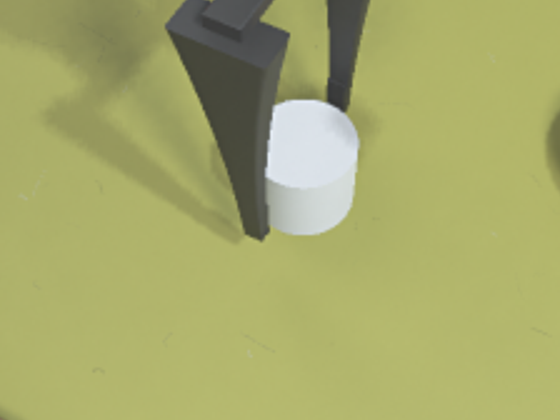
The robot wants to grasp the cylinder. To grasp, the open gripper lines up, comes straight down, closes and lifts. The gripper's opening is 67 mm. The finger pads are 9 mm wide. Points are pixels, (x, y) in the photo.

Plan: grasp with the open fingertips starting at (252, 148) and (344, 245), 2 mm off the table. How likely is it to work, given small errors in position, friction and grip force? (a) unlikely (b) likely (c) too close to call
b
